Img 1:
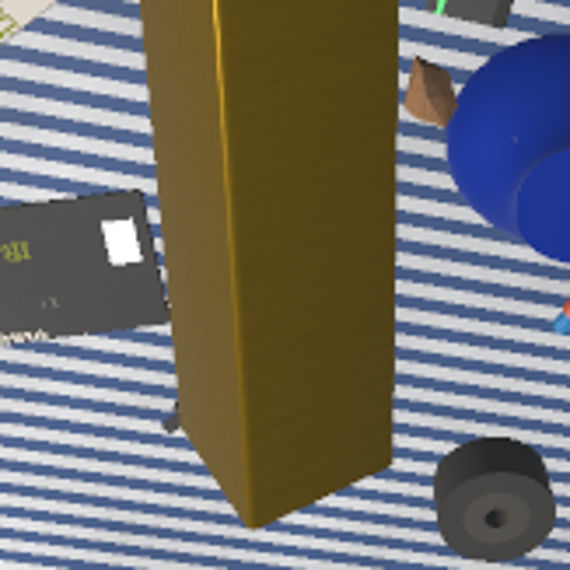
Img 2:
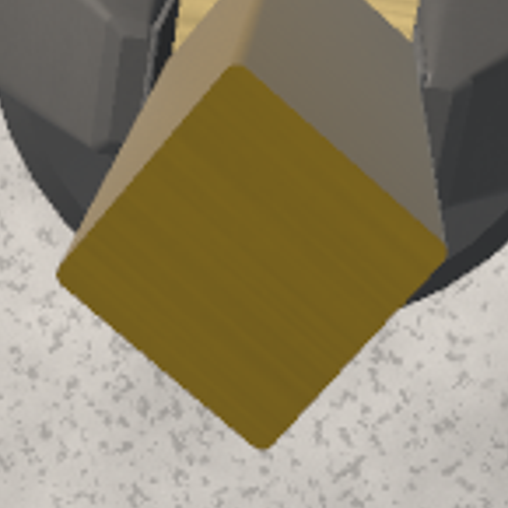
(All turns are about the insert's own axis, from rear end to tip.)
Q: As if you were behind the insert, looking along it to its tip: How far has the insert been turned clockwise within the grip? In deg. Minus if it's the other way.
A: -32
